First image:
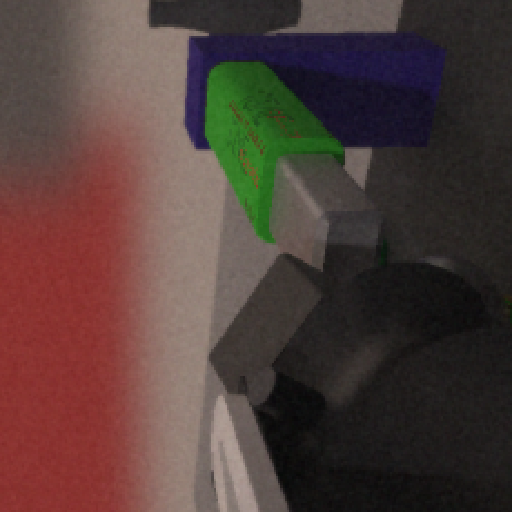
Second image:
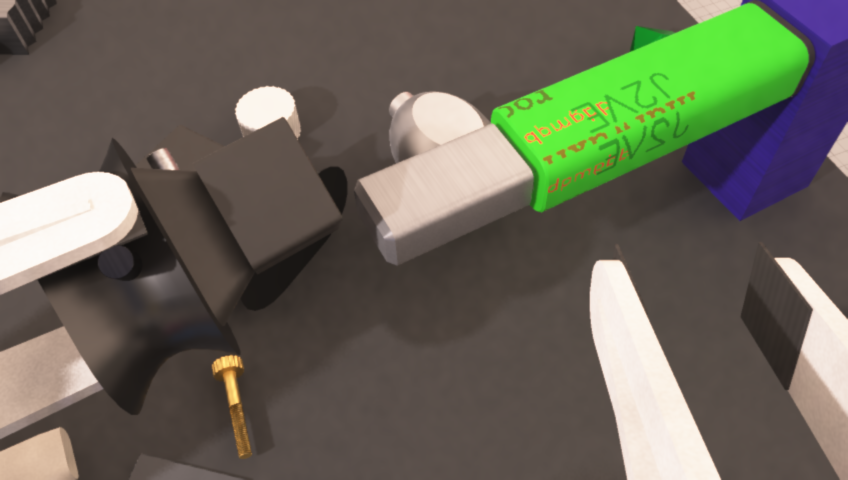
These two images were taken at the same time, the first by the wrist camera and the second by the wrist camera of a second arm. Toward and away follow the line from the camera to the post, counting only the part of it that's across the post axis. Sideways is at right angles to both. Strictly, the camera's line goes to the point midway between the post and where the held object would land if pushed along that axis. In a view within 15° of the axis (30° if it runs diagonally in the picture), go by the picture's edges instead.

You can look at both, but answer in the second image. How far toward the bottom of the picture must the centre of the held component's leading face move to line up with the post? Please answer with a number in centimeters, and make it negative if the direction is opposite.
1.7

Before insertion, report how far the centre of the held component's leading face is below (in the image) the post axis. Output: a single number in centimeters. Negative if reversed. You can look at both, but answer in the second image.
-1.7

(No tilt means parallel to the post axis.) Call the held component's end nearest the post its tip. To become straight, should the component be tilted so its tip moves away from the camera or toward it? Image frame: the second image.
It should be tilted so its tip moves away from the camera.

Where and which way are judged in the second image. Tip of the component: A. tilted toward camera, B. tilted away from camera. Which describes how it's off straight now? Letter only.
A

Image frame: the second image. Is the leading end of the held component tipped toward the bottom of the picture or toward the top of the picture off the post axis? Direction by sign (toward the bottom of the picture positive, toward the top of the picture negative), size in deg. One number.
-6

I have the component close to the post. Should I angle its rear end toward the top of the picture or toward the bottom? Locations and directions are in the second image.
Top

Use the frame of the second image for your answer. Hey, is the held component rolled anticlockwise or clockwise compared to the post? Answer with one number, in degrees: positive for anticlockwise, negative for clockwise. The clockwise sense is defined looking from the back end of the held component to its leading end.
-31

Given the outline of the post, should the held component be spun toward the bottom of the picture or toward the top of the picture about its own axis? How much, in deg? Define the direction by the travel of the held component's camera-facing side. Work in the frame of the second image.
31 degrees up

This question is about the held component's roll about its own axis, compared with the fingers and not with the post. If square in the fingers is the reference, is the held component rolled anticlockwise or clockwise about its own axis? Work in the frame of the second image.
clockwise

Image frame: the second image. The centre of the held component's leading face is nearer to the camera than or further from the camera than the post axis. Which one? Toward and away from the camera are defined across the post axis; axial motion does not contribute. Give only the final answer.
nearer

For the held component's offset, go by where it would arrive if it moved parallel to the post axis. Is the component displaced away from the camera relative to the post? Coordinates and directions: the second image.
No
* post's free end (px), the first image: [348, 262]
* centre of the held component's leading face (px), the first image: [282, 326]
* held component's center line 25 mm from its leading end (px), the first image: [325, 382]
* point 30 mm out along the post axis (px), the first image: [394, 328]
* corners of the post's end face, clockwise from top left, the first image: [329, 224], [380, 223], [366, 299], [317, 300]
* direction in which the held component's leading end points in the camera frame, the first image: [-0.10, -0.45, 0.89]
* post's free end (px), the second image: [370, 225]
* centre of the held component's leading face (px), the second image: [312, 175]
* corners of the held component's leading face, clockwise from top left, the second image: [283, 114], [344, 218], [338, 229], [284, 135]
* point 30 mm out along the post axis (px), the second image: [260, 274]
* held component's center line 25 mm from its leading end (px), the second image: [220, 225]
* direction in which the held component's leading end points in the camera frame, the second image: [0.85, -0.49, 0.20]
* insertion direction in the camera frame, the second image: [0.88, -0.40, 0.25]
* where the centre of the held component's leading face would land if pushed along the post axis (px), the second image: [346, 160]
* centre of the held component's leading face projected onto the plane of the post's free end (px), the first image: [273, 306]
